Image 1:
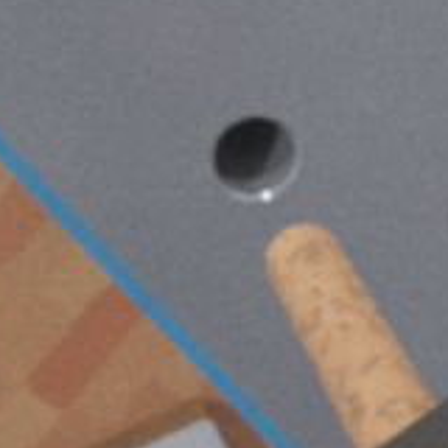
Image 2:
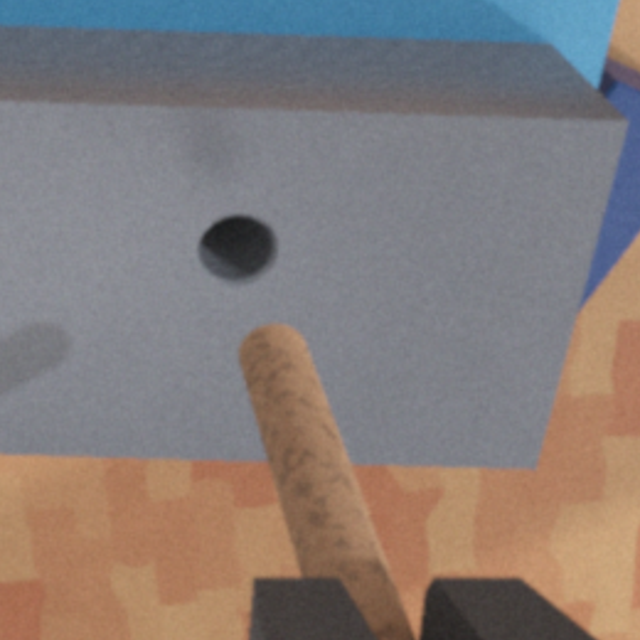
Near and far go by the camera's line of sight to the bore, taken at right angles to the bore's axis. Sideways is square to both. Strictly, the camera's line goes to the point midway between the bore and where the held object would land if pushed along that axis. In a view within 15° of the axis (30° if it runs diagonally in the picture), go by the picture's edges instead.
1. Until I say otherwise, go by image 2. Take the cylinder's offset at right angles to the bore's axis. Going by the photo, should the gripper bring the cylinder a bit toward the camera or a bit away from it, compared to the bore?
A bit away from the camera, 0.6 mm.

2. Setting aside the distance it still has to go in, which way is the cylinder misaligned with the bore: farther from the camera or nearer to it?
Nearer
